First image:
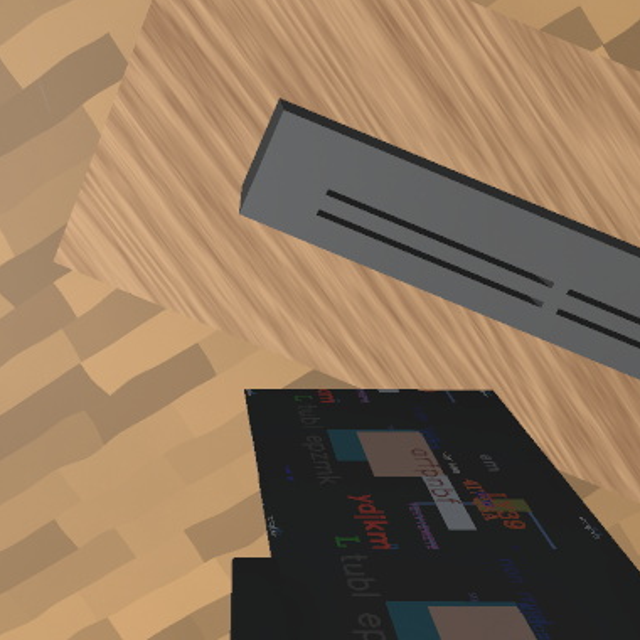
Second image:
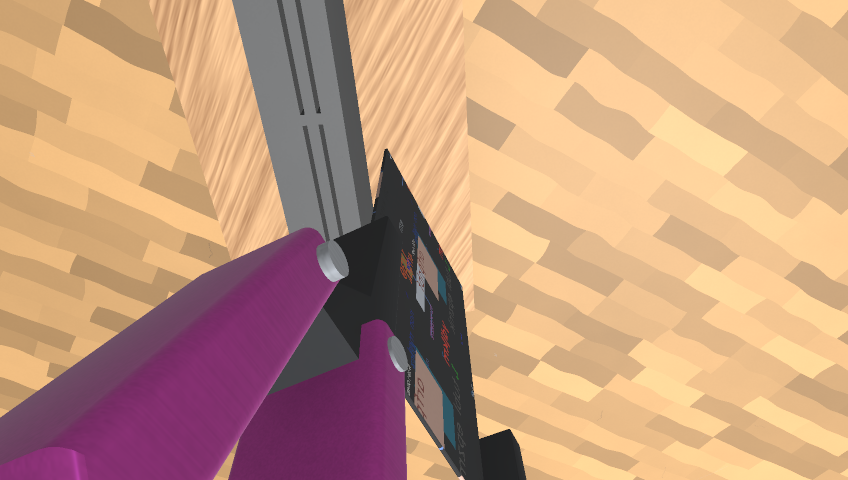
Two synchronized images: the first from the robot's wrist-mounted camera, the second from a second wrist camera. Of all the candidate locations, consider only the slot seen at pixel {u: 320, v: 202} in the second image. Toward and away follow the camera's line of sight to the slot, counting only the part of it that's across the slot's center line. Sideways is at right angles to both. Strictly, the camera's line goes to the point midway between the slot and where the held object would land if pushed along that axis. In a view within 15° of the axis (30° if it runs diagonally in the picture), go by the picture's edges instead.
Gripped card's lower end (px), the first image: (368, 390)
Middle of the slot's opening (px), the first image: (440, 238)
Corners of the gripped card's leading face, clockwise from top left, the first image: (250, 388), (486, 389), (485, 393), (250, 392)
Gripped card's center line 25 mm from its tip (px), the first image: (395, 447)
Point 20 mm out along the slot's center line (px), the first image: (460, 261)
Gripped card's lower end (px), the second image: (425, 222)
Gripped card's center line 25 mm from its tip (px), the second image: (426, 261)
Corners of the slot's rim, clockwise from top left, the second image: (303, 128), (307, 128), (335, 266), (331, 267)
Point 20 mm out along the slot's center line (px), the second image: (310, 235)
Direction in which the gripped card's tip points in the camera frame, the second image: [0.00, -0.47, 0.88]
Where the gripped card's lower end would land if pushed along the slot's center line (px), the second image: (425, 202)
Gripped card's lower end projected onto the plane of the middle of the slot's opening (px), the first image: (361, 369)
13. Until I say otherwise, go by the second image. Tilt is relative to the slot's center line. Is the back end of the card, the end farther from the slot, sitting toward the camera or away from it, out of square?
Toward the camera
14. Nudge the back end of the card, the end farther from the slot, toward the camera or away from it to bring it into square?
Away from it
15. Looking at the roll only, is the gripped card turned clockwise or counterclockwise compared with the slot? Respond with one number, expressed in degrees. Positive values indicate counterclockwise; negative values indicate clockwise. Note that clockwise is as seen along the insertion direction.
+22
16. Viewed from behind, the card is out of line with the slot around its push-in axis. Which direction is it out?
Counterclockwise
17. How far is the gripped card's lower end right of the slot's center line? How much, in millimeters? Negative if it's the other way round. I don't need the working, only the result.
+35
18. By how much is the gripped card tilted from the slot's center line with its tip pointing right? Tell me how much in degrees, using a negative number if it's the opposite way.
+1
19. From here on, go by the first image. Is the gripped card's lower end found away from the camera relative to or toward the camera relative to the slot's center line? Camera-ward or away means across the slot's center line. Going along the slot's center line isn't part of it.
Away
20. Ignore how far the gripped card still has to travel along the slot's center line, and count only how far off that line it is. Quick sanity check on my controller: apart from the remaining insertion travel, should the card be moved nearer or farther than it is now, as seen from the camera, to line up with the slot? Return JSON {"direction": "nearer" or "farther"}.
{"direction": "nearer"}
